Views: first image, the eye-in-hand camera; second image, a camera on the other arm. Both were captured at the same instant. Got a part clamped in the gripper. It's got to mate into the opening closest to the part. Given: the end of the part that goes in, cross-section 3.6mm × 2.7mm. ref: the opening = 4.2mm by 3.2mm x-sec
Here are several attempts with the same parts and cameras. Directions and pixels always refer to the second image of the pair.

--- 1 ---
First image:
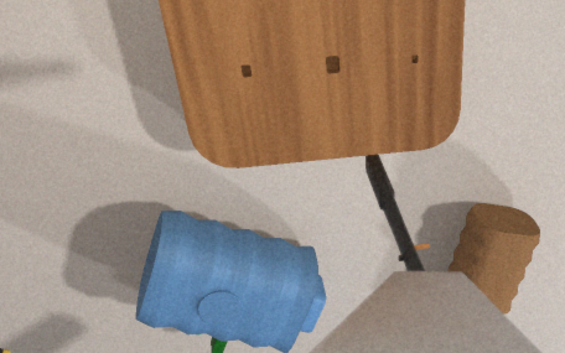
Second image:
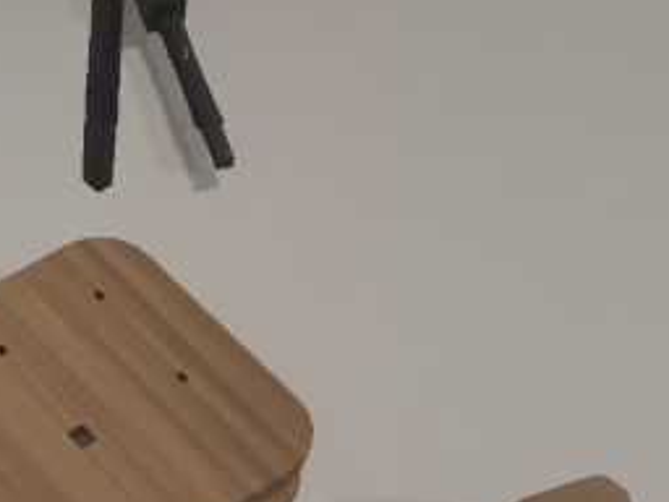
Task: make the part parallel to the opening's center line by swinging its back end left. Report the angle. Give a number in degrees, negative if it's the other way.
0
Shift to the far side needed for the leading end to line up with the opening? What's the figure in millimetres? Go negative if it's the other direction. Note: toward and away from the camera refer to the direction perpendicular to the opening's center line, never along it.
0
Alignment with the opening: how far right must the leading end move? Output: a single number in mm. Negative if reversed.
0
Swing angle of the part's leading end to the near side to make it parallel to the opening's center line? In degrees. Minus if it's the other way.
0
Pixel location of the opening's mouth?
(81, 436)

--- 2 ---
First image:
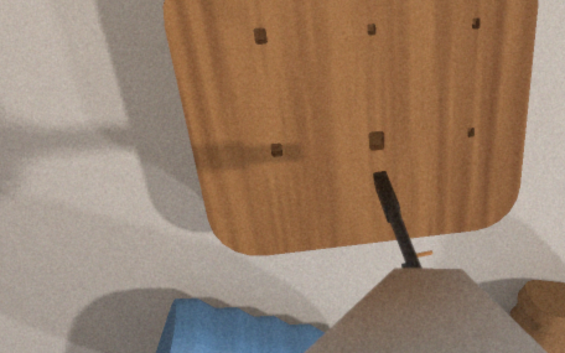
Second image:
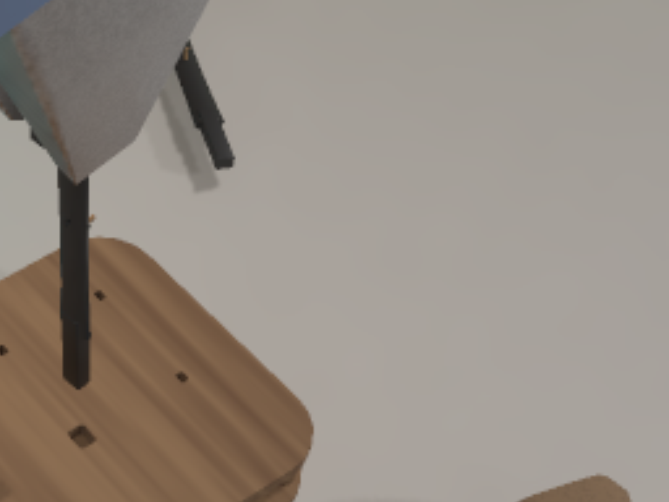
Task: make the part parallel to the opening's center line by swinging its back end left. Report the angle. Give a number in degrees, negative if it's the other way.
-3
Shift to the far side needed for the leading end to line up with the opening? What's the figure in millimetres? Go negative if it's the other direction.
2
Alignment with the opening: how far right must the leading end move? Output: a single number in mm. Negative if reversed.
1
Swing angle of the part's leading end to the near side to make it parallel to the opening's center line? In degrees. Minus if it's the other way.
-1
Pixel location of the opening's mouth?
(81, 436)

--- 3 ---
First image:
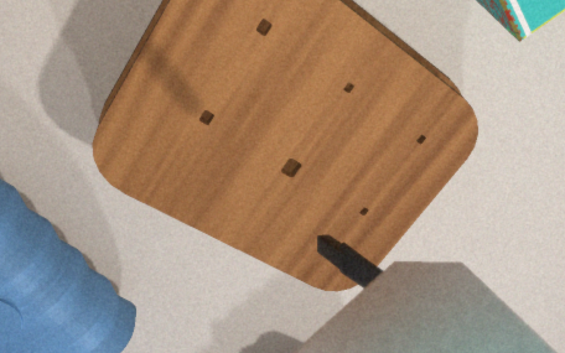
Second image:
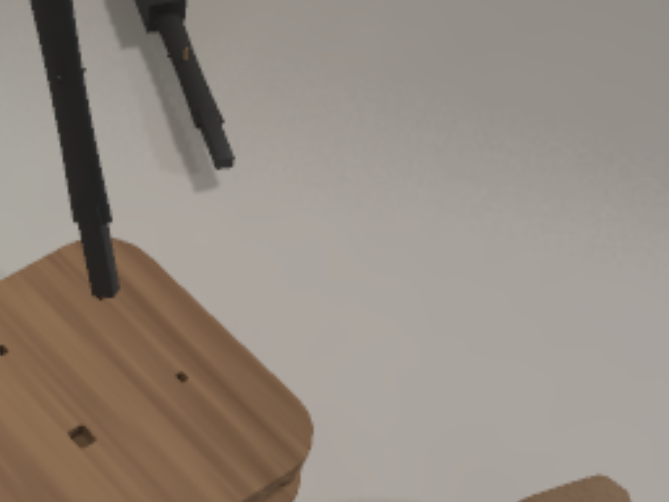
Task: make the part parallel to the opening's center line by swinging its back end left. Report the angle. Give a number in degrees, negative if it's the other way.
-13
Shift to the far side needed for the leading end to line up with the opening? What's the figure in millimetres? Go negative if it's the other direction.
-3
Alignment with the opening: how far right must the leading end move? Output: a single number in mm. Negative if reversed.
-2
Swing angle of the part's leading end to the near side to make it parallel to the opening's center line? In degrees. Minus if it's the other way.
-17
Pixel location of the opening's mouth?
(81, 436)

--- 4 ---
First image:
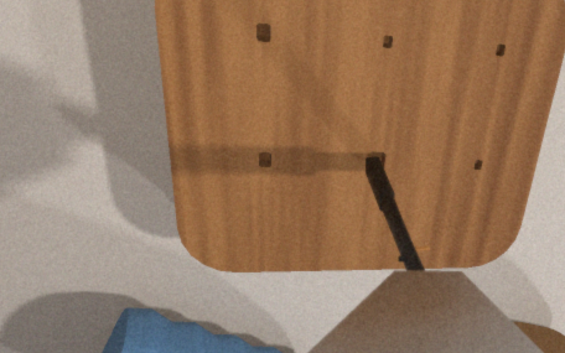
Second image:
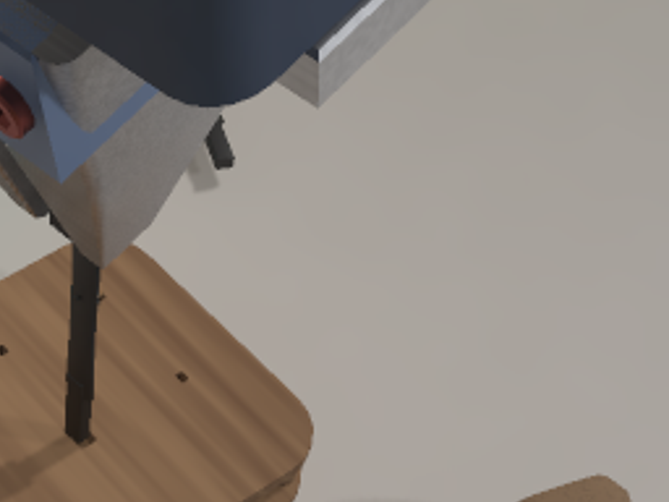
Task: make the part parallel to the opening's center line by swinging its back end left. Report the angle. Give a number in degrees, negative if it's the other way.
0
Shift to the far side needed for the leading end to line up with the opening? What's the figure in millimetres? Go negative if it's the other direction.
1
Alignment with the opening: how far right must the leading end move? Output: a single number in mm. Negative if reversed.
1
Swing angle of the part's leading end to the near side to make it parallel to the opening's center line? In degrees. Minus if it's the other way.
-1
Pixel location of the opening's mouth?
(81, 436)

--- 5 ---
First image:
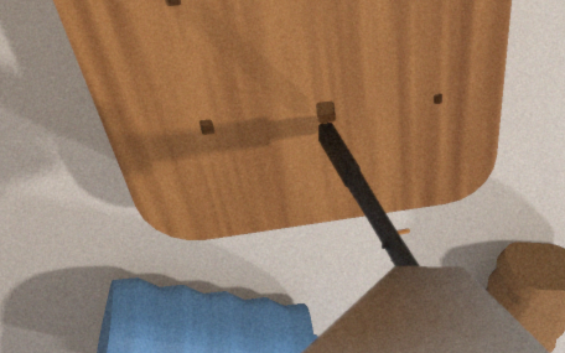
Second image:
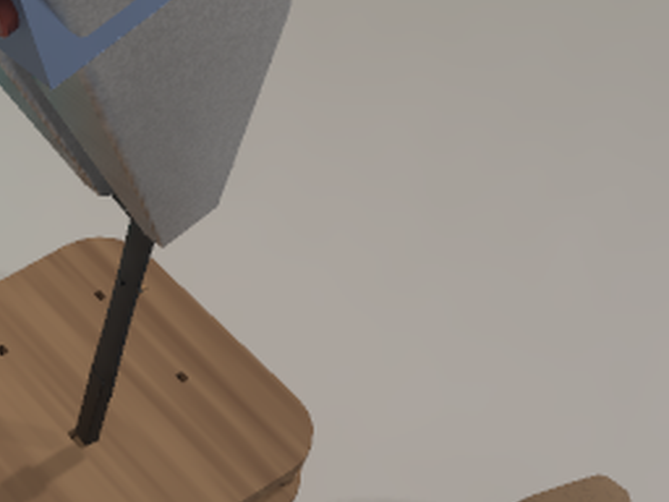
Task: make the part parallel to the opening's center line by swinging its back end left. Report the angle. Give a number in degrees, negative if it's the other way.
8
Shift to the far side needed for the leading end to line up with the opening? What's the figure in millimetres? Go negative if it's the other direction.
2
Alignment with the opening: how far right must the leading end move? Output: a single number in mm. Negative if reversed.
-1
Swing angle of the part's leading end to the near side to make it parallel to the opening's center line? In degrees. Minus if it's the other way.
-6
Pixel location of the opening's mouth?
(81, 436)

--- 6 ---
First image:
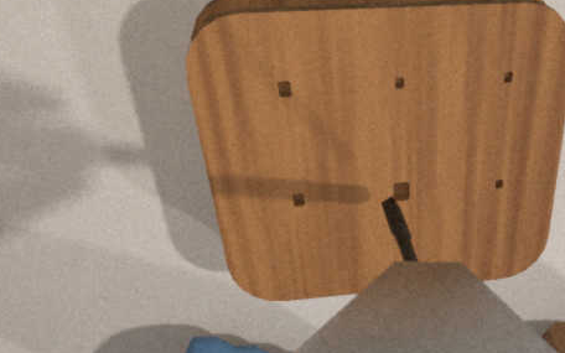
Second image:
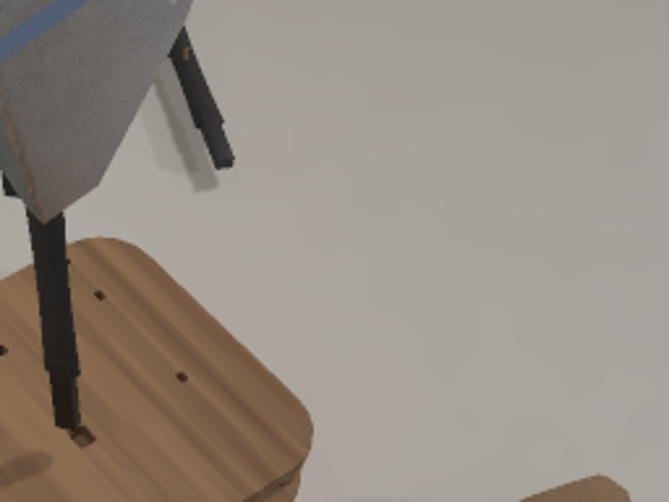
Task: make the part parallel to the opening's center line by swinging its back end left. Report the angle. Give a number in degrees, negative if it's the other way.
-6
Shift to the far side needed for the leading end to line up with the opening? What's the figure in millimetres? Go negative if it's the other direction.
2
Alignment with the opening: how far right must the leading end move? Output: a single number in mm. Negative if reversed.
2
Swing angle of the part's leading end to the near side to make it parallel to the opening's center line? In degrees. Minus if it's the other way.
-7
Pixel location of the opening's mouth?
(81, 436)
